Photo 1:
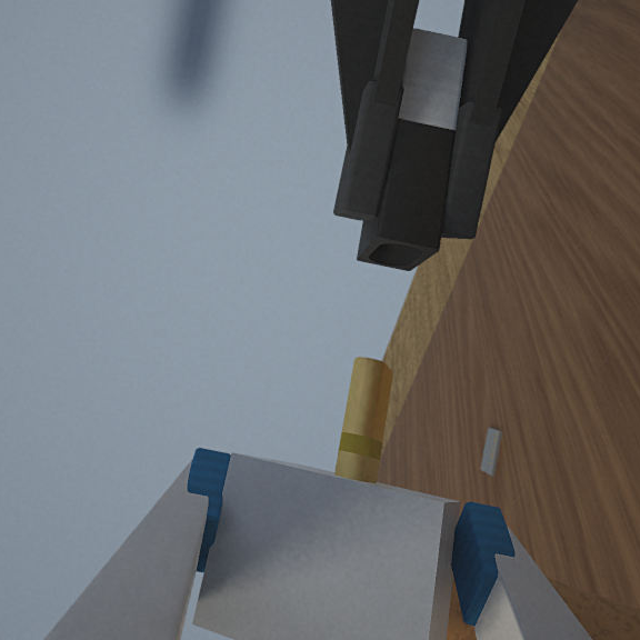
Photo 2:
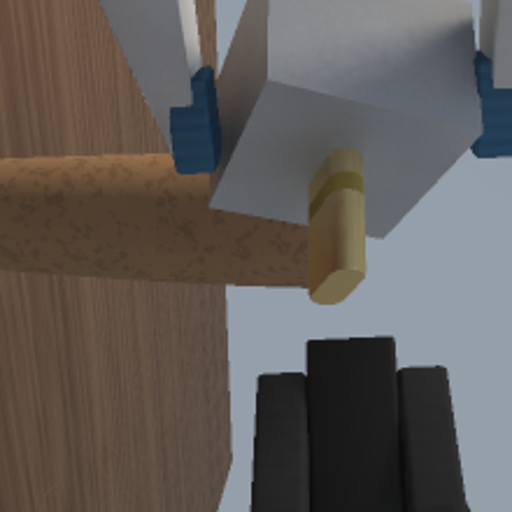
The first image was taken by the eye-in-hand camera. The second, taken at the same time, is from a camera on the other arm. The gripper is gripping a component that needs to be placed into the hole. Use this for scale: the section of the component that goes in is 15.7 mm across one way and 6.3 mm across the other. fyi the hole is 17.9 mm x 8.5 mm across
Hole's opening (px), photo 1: x=394, y=255
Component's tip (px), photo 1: x=374, y=365
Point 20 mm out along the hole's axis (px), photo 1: x=378, y=357
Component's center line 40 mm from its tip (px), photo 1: x=340, y=577
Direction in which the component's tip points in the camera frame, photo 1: [0.21, -0.92, 0.33]
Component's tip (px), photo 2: x=336, y=288
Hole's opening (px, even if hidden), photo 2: x=351, y=370
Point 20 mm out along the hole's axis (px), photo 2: x=346, y=252
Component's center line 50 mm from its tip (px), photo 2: x=333, y=48
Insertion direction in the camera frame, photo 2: [0.03, 0.92, -0.40]
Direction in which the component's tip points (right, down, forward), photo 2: [0.01, 0.95, -0.32]
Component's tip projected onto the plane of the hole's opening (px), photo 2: x=341, y=401
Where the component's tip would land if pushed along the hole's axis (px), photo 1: x=389, y=269
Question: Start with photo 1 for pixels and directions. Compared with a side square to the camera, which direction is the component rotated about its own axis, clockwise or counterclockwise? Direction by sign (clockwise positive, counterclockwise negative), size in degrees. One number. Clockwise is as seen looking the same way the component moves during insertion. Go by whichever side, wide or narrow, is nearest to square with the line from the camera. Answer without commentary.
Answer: -13
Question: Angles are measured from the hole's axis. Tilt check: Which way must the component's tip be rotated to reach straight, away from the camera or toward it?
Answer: The tip must be rotated 5° toward the camera.
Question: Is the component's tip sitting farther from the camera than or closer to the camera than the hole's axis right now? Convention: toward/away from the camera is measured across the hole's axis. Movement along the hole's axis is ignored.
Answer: Farther
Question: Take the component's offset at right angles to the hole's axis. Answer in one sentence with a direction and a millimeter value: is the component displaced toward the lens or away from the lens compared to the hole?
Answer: It is displaced 12.4 mm away from the lens.
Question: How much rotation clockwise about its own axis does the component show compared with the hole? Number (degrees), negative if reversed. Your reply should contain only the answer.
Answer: -24
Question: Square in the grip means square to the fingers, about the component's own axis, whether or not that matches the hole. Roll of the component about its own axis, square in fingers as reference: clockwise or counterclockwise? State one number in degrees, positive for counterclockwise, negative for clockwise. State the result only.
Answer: 24
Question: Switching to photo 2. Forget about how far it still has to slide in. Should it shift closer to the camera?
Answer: Yes
